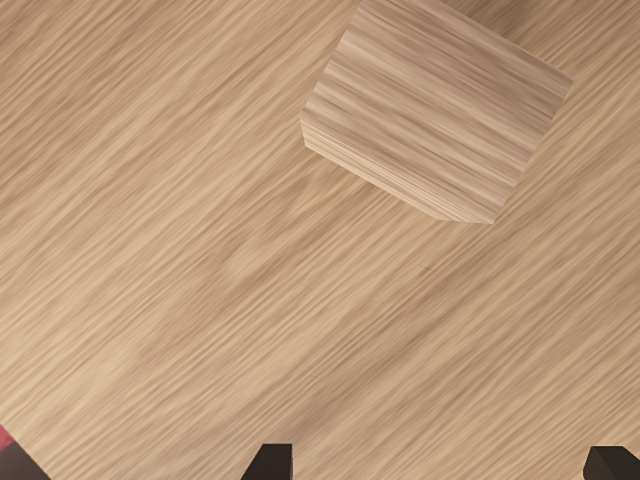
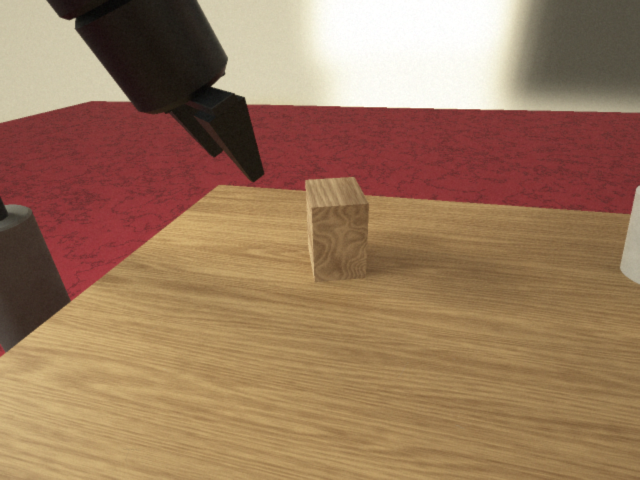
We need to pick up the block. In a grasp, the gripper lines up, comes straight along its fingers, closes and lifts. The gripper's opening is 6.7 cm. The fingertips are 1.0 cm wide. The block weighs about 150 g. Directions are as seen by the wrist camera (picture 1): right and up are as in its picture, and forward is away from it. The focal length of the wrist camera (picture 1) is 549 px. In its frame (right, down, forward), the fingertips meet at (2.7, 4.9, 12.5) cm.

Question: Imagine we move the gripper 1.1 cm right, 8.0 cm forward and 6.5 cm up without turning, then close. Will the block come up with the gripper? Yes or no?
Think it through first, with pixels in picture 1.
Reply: Open fingertips: (333, 196) and (512, 198)
Their height above the table: 3.5 cm
Way in: clear.
The fingers overlap it by 2.9 cm from their tips.
They meet a corner or a slope.
That's too steep for friction to hold.
Answer: No
